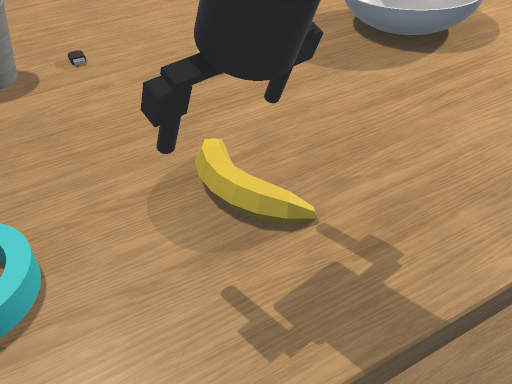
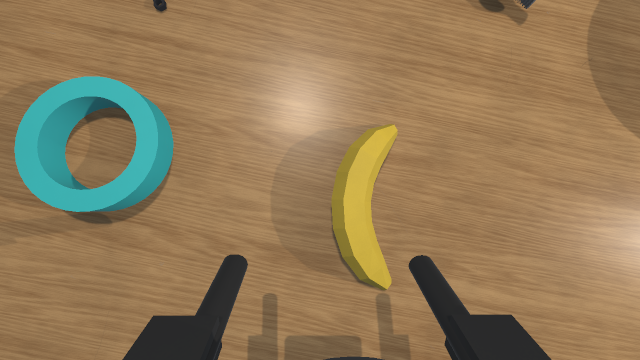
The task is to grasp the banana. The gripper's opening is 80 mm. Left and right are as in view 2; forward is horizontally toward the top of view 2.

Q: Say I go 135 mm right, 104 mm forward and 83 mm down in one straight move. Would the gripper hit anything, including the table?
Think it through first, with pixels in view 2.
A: Path of the gripper's tip: [329, 263] to [476, 119]
Height above the table: 101 mm to 19 mm
Nothing is in the way.
Answer: No
